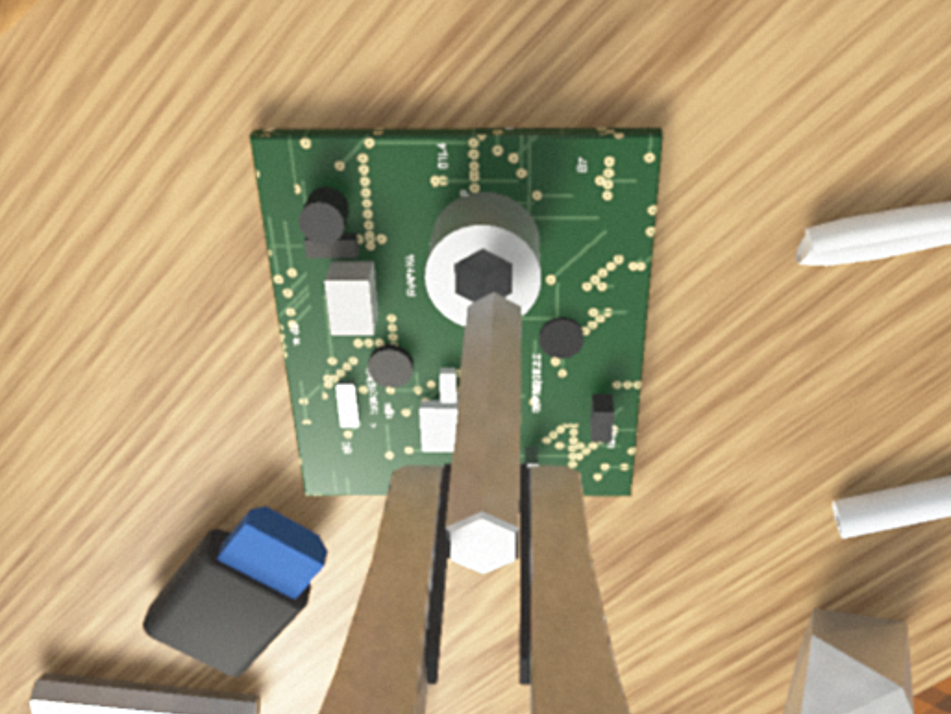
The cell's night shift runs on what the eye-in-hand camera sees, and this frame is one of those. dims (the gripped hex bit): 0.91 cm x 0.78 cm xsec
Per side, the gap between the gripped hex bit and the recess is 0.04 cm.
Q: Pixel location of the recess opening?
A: (483, 278)
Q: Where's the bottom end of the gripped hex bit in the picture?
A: (494, 317)
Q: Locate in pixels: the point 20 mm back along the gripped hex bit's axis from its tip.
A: (490, 395)
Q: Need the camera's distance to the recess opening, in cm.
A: 15.3 cm
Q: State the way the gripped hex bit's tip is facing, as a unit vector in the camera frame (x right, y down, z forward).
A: [0.03, -0.60, 0.80]
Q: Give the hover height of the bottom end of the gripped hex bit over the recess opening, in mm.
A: 4.7
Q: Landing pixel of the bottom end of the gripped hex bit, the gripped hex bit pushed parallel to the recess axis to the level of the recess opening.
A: (495, 301)
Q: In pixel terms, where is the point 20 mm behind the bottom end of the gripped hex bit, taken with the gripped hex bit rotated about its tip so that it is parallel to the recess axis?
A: (491, 394)
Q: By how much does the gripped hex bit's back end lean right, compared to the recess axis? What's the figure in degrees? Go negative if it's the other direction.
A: 0
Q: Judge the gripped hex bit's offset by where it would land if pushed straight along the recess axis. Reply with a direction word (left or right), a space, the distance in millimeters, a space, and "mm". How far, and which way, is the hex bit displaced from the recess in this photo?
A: right 1.9 mm
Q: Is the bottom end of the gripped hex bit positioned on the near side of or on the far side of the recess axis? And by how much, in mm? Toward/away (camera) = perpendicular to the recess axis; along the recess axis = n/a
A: 3.7 mm to the far side
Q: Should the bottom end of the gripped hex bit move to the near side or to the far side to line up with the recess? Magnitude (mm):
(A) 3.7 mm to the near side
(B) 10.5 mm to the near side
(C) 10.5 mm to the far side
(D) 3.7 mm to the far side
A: A
